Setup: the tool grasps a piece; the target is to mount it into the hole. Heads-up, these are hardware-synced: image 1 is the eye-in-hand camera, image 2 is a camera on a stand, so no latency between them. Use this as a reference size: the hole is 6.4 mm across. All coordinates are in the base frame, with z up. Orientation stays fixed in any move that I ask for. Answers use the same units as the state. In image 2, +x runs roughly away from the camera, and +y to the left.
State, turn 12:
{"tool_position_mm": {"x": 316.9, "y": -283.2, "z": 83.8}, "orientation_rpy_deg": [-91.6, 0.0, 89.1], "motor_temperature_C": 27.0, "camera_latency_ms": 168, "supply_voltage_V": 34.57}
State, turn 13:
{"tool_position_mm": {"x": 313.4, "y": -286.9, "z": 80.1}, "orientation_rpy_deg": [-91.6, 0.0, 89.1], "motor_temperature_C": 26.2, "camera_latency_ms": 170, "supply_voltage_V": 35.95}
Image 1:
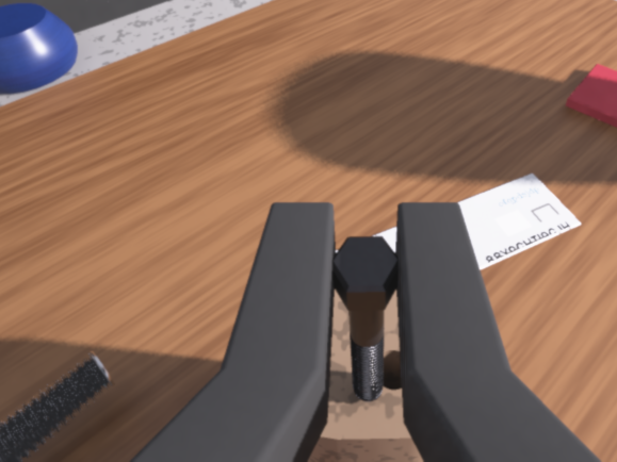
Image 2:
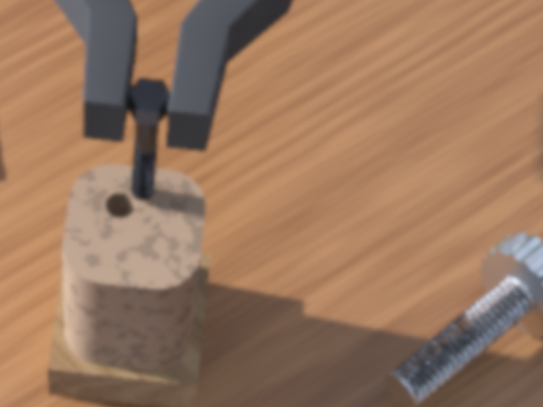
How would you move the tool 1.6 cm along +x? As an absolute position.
{"x": 329.4, "y": -286.9, "z": 80.1}
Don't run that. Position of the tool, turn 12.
{"x": 316.9, "y": -283.2, "z": 83.8}
